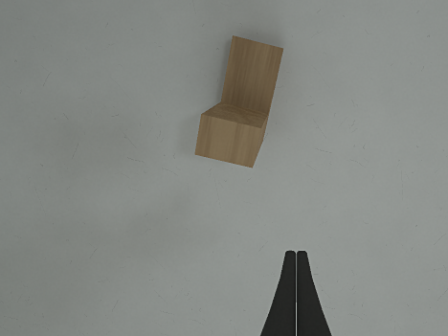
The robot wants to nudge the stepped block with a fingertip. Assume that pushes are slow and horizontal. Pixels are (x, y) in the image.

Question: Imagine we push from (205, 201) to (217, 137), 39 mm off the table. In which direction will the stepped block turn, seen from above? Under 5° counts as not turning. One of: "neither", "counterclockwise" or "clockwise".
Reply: clockwise
